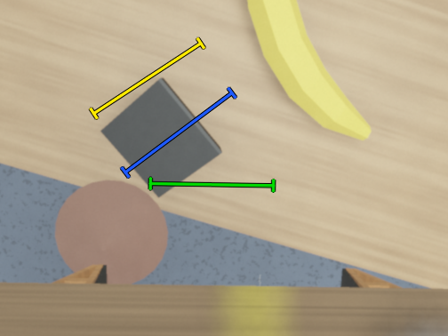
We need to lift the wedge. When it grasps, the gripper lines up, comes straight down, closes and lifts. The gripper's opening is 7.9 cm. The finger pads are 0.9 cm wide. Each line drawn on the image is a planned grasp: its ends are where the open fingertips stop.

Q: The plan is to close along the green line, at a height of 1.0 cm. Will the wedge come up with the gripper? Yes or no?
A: No
